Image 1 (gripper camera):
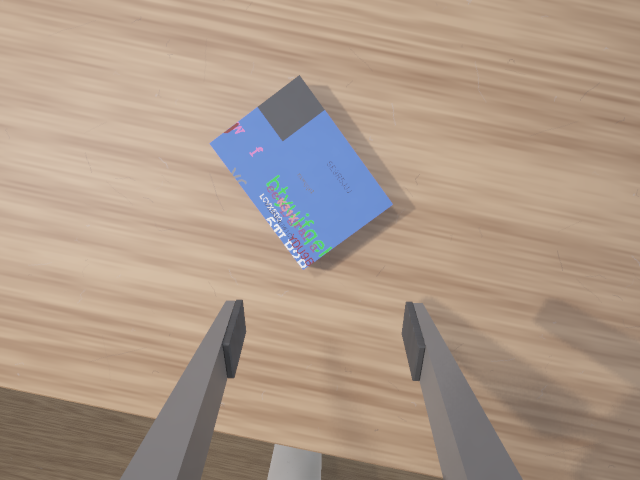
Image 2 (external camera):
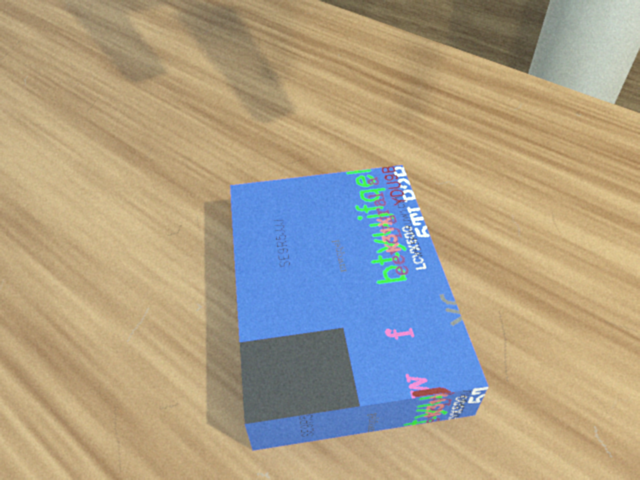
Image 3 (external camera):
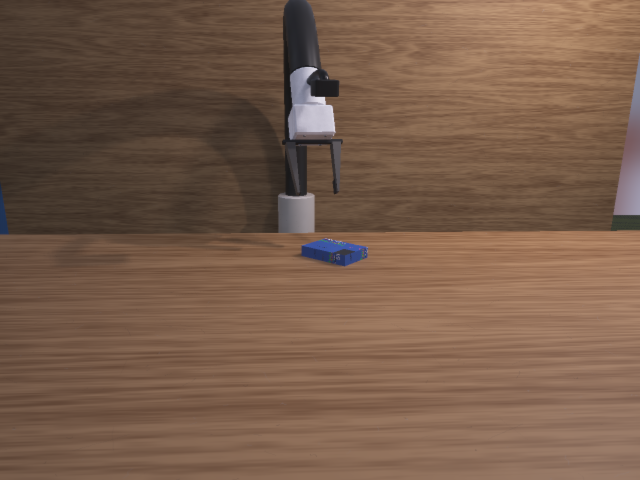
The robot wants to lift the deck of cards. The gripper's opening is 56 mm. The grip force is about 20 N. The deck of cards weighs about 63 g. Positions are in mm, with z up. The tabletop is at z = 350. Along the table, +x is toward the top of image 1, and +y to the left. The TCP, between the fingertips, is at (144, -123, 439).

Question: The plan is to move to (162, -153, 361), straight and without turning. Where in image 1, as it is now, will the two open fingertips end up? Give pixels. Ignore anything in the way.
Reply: (327, 245) and (431, 246)

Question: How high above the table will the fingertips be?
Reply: 11 mm

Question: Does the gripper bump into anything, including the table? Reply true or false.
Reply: true

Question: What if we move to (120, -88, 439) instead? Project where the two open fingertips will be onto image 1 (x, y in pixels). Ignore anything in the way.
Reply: (149, 379) and (305, 381)

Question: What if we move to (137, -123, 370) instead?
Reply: (270, 295) and (378, 296)

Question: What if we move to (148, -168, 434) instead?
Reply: (371, 299) and (526, 301)

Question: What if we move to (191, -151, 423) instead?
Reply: (325, 184) and (471, 185)
